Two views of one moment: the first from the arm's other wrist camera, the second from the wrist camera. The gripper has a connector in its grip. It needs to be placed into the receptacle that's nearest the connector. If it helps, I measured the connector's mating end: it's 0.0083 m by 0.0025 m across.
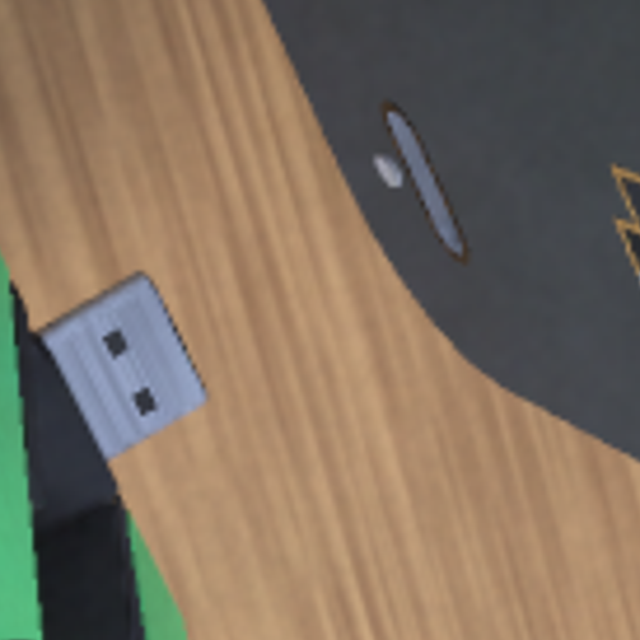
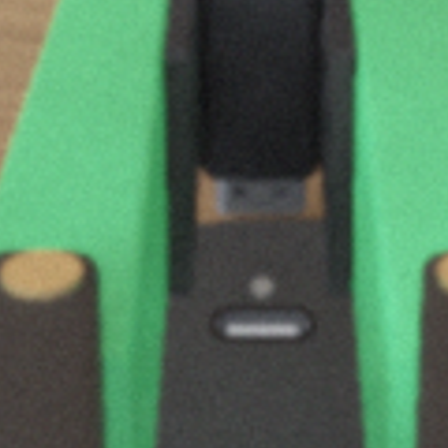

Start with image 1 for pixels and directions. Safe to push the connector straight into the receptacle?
Yes. It's lined up and straight, so slide it straight in.

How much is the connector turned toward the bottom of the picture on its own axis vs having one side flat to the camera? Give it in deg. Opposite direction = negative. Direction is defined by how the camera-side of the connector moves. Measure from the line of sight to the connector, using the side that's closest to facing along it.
22

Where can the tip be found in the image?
[175, 335]

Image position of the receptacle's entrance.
[426, 183]

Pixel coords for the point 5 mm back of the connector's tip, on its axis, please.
[95, 382]

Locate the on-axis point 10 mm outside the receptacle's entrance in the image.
[268, 275]

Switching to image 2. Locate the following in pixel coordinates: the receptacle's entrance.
[262, 323]

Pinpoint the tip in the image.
[260, 207]

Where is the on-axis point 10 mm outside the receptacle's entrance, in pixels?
[262, 251]

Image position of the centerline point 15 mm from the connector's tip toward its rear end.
[260, 85]

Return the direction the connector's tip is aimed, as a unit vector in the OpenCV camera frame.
[0.00, 0.78, 0.62]

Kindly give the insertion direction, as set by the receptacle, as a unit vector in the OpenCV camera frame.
[0.00, 0.78, 0.62]

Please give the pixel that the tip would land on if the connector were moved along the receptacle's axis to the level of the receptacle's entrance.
[260, 324]

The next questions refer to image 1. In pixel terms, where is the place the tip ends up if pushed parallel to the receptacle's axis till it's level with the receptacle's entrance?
[428, 186]
